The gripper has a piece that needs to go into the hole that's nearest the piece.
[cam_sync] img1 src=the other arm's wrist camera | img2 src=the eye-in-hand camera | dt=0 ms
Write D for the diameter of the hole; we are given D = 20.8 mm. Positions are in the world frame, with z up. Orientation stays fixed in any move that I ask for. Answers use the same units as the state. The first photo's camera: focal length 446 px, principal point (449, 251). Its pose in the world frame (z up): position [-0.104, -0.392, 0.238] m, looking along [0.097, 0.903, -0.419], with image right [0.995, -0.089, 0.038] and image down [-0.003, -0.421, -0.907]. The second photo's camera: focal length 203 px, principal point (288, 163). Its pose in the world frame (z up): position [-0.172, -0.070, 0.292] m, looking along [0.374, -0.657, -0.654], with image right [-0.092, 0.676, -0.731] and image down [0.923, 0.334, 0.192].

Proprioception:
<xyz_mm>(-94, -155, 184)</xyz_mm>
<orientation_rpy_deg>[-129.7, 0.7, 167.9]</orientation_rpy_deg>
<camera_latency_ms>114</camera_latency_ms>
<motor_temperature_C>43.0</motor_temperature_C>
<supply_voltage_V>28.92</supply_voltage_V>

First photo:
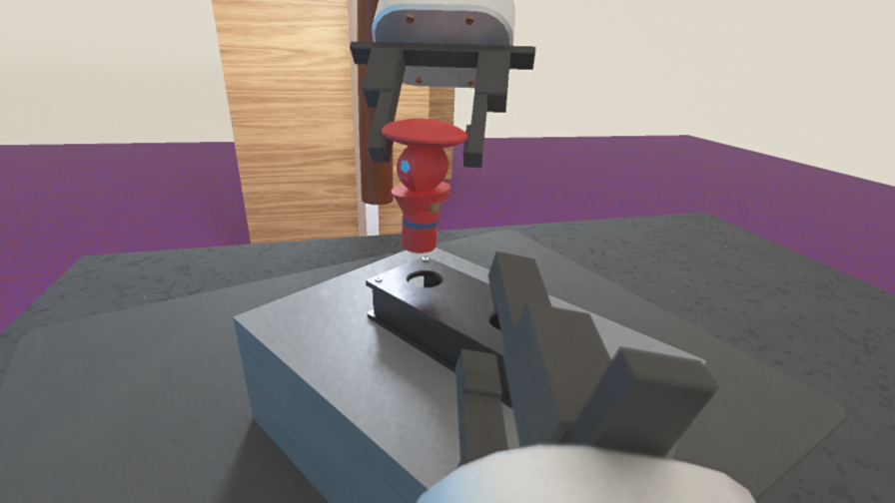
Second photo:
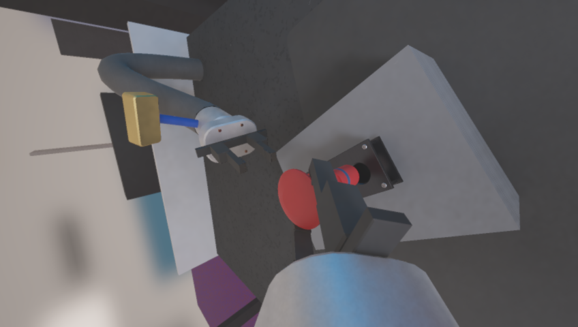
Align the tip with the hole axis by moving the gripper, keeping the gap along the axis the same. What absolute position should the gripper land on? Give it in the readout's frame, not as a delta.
(-90, -156, 184)

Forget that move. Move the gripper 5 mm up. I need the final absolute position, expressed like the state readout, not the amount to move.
(-94, -155, 189)
